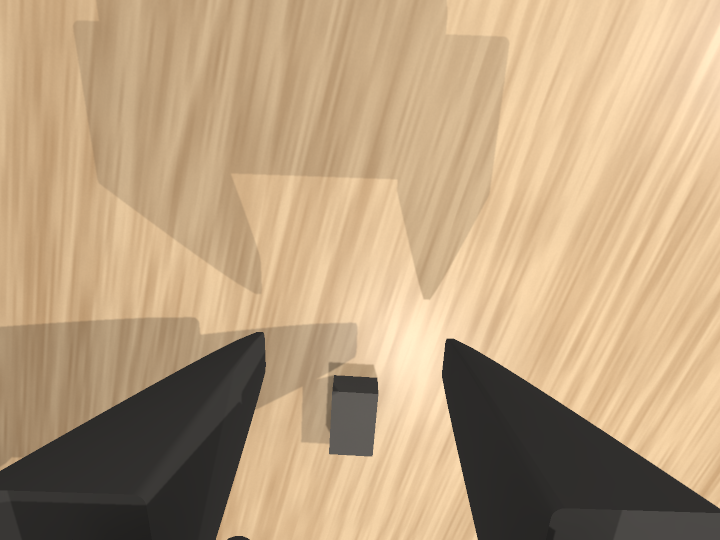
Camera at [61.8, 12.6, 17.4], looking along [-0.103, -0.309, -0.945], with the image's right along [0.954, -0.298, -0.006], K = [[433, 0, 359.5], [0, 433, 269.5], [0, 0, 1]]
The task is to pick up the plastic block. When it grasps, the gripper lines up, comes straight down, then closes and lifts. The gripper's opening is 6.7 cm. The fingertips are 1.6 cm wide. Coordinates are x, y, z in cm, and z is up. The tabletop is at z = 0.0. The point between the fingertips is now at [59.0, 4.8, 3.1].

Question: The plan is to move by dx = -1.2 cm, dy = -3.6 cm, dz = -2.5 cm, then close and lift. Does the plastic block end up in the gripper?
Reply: Yes.

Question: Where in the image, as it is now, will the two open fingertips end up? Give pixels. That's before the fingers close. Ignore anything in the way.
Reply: [280, 396] and [426, 401]

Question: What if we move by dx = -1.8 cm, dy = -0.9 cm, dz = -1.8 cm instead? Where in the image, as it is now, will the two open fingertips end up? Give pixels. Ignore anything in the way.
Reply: [242, 358] and [399, 364]

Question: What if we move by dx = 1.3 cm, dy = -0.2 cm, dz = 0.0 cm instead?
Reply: [299, 346] and [478, 352]

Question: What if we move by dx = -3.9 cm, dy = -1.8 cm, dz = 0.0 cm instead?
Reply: [191, 414] and [359, 419]
